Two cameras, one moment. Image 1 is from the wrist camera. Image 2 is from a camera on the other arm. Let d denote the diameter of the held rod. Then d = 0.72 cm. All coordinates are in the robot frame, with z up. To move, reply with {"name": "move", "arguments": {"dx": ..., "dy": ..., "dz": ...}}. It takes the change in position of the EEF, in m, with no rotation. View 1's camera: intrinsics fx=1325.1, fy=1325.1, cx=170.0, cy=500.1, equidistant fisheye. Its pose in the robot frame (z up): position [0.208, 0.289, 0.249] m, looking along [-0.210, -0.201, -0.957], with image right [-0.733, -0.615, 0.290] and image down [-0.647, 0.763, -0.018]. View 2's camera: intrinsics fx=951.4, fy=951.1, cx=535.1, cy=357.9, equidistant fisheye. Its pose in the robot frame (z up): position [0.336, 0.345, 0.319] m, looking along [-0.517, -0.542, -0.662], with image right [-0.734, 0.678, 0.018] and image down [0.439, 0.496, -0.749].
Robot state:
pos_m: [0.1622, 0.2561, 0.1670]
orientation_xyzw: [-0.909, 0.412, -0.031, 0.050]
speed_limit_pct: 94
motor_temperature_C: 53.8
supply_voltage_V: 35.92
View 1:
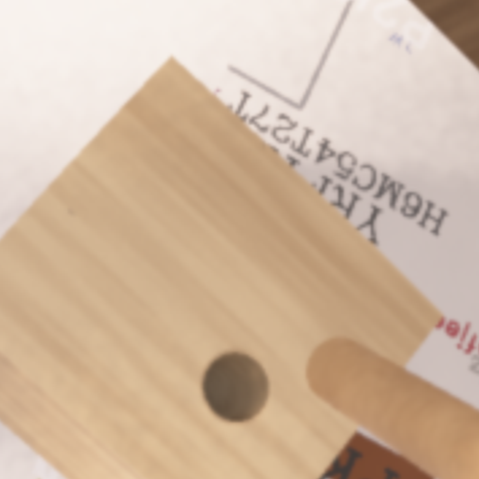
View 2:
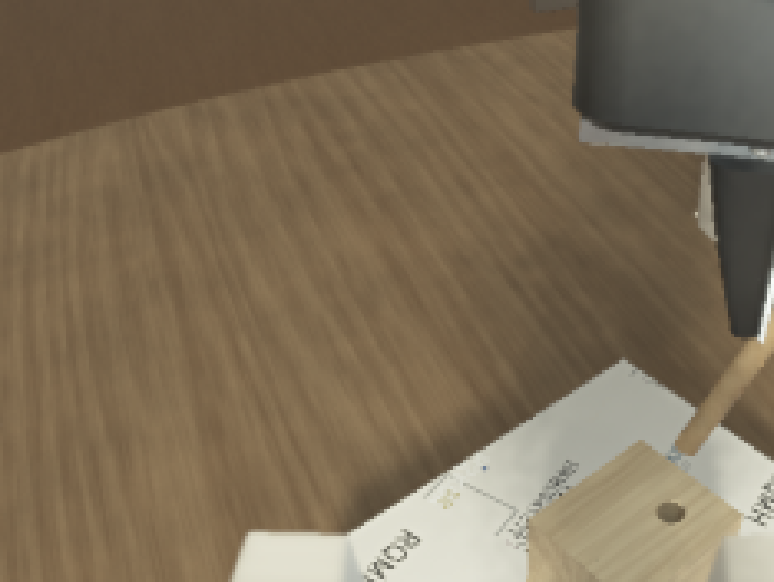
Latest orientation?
[-0.909, 0.412, -0.031, 0.050]
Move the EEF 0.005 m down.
{"name": "move", "arguments": {"dx": 0.0000, "dy": 0.0000, "dz": -0.0050}}
